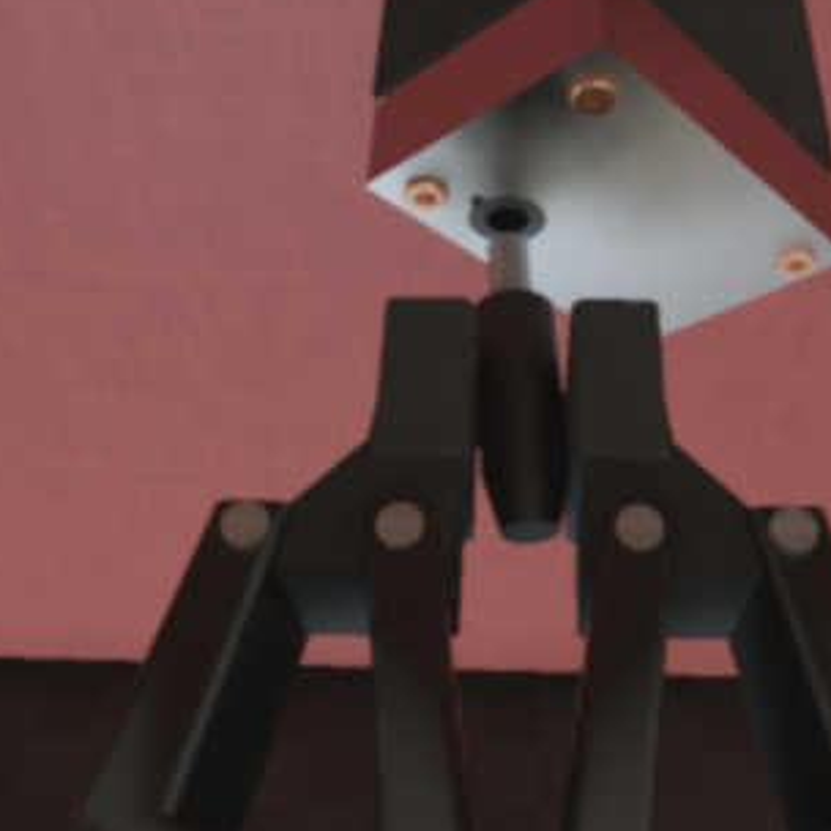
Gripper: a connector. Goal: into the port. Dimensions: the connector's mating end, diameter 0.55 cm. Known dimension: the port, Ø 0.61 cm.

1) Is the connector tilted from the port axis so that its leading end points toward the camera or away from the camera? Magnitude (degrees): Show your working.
Leading end at (507, 241)
30 mm back along its center line: (523, 449)
If it were straight, that would be at (501, 450)
The difference has a component of 1.1 px toward the camera
At about 3.7 px/mm, that's 1.1 / 3.7 = 0.3 mm
Its rear end leans asin(0.3 / 30) = 1° that way, so its leading end points away from the camera
=> 1° away
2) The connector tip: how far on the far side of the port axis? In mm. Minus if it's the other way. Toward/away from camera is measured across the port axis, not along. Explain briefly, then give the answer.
Leading end at (507, 241), port at (507, 220)
Gap along the axis ≈ 4.2 mm
Pushed straight in, it lands at (507, 215)
Its miss has a component of 4.4 px toward the camera
Scale that way ≈ 4.46 px/mm
Offset = 4.4 / 4.46 = 1.0 mm
=> -1.0
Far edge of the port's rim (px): (506, 233)
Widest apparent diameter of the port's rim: 45 px
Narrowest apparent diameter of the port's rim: 27 px
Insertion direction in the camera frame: [0.01, -0.82, 0.58]
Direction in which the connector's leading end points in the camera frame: [-0.08, -0.81, 0.58]
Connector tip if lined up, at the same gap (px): (506, 245)
